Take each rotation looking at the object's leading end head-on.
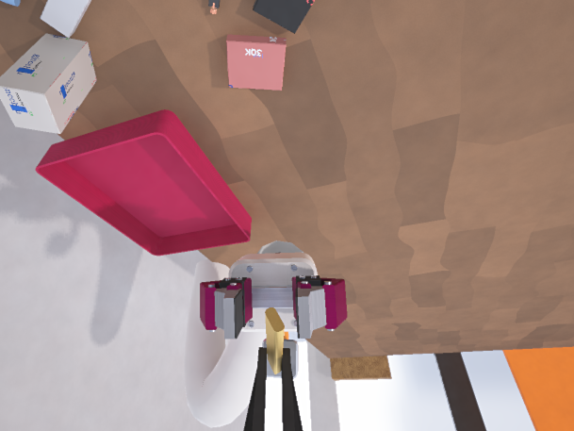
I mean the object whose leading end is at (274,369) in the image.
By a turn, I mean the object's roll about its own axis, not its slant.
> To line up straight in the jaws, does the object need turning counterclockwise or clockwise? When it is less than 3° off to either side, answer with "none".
counterclockwise
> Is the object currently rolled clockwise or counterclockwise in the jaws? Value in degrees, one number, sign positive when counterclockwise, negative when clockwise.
-28
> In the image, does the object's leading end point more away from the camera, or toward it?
away
